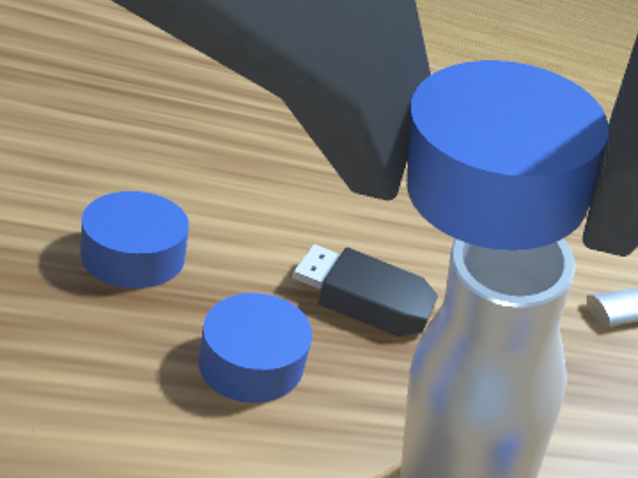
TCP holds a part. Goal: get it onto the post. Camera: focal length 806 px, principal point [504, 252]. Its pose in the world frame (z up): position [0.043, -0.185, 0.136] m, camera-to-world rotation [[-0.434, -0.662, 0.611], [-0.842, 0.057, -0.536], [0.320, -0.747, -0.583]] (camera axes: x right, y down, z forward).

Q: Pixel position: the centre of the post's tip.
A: [513, 256]

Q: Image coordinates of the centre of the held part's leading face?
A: [498, 187]

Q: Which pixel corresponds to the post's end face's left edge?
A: [454, 245]

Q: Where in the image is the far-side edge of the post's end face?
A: [521, 215]

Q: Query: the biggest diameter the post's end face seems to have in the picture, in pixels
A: 120

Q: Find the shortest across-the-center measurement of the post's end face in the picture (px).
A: 87

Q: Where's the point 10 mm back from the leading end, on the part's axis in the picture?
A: [508, 128]

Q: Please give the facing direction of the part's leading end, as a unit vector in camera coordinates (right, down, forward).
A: [-0.13, 0.72, 0.69]

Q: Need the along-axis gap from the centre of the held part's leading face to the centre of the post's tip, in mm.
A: 18.2

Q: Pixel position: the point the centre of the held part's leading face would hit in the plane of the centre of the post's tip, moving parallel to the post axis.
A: [483, 274]

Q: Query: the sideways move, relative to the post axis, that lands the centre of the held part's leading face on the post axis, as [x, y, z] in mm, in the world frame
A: [1.9, -6.0, 1.5]

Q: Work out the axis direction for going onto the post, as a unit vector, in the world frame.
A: [0.05, -0.23, -0.97]

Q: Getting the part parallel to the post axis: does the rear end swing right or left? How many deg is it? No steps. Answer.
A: 1 degree right

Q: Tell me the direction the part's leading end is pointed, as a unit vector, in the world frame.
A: [0.00, -0.22, -0.98]

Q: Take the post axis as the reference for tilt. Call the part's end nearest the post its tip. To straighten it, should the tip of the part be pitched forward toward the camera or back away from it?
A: The tip should be pitched back away from the camera.

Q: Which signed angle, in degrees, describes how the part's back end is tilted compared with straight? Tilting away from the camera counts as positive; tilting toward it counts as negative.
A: +3°

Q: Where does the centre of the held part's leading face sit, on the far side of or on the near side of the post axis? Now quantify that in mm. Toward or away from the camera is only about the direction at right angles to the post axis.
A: 5.0 mm to the near side

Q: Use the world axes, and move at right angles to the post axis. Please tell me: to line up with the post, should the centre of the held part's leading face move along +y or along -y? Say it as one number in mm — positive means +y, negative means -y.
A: -6.0
